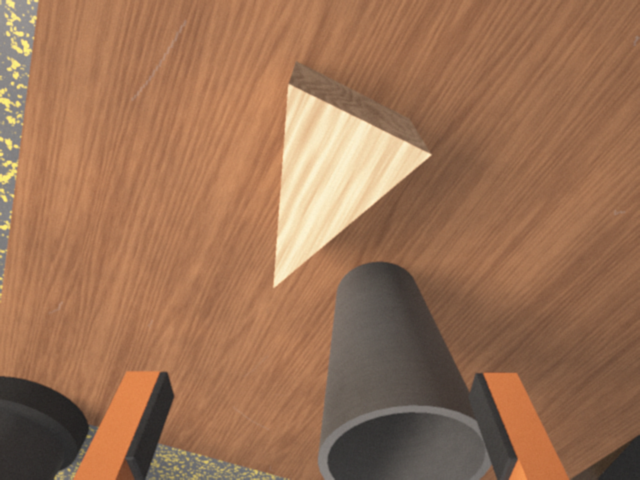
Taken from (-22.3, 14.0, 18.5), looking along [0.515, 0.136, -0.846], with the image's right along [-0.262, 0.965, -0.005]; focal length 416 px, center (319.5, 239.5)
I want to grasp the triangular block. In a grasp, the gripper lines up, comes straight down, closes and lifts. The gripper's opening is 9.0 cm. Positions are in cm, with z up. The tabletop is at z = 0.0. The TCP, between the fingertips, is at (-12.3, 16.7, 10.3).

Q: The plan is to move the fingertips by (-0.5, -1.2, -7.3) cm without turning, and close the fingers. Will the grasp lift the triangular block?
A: Yes.

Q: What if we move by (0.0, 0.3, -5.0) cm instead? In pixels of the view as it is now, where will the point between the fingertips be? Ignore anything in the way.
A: (327, 282)

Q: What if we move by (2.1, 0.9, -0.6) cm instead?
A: (330, 412)

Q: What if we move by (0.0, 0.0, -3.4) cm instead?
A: (321, 307)
